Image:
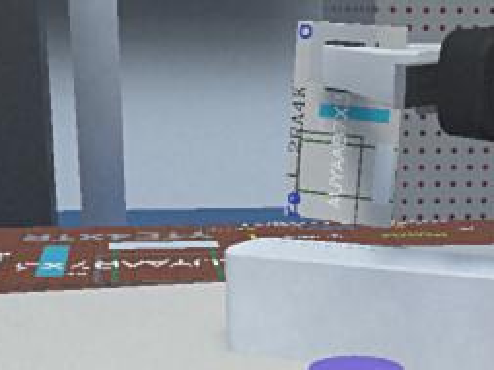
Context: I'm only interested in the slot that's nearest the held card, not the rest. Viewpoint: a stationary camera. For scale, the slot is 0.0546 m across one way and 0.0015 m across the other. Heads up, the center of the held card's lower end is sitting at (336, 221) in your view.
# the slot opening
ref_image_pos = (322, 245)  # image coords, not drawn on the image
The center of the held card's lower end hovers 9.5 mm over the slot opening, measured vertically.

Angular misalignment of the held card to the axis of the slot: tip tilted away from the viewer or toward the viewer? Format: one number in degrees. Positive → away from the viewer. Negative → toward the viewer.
-4
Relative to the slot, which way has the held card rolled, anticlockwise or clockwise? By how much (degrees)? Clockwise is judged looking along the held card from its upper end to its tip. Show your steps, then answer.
Across its tip, its midline runs from (287, 215) to (387, 228)
Matched to the slot, that would run from (286, 215) to (388, 228)
So it's rolled about 2° clockwise
Final answer: clockwise, 2°
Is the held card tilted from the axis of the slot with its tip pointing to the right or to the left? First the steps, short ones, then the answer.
Tip at (336, 221)
50 mm back along its center line: (345, 108)
If it were straight, that would be at (337, 108)
The difference has a component of 8.1 px to the right
At about 2.24 px/mm, that's 8.1 / 2.24 = 3.6 mm
Its upper end leans asin(3.6 / 50) = 4° that way, so its tip points to the left
Final answer: left
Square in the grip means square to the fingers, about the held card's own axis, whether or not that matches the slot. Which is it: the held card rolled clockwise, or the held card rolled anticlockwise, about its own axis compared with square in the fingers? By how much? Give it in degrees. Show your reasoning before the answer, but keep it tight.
Across its tip, its midline runs from (287, 215) to (387, 228)
Square in the fingers, that would run from (300, 214) to (375, 228)
So it's rolled about 22° anticlockwise
Final answer: anticlockwise, 22°
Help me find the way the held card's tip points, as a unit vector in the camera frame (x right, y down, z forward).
[-0.08, 0.96, 0.27]
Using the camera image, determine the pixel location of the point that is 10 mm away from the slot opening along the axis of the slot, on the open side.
(322, 223)
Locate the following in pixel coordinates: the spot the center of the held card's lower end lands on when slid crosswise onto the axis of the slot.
(322, 224)
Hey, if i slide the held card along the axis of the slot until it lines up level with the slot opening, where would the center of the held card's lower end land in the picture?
(336, 242)
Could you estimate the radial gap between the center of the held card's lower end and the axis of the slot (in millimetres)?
10.5 mm
